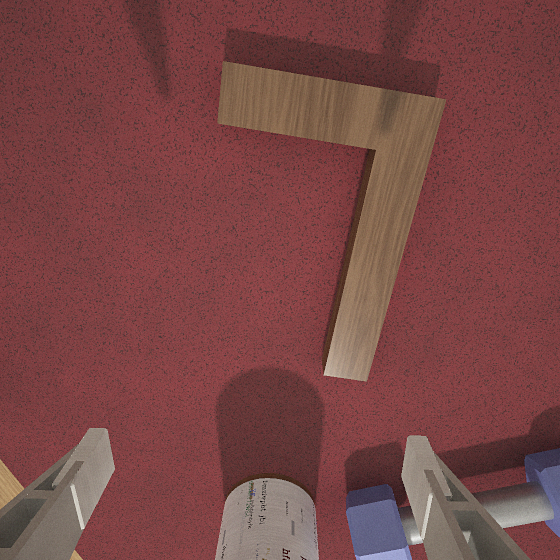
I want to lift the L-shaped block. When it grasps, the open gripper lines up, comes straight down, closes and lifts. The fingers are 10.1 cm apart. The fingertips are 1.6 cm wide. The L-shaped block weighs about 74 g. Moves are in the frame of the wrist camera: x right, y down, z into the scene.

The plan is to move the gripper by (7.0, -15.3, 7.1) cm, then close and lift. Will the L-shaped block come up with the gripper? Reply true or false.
false
